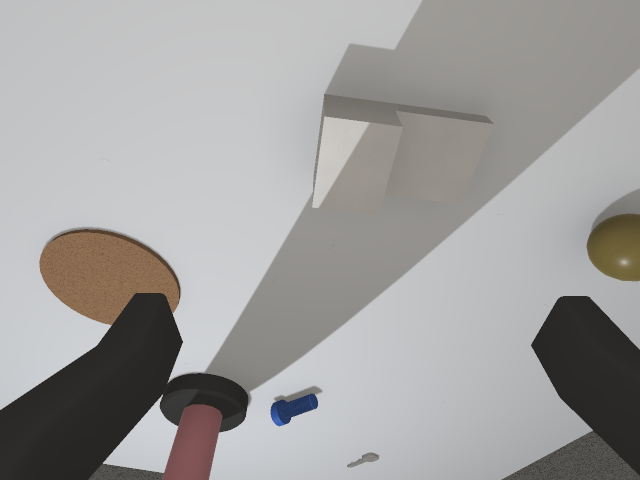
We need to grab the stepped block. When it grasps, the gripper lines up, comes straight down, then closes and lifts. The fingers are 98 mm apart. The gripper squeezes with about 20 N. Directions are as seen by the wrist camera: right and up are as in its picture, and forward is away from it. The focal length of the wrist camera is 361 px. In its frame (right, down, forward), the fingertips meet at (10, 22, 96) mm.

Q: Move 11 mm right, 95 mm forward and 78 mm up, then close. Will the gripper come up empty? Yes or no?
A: No

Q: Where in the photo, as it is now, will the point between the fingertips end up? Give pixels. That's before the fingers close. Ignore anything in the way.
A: (360, 134)

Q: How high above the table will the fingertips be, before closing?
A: 23 mm
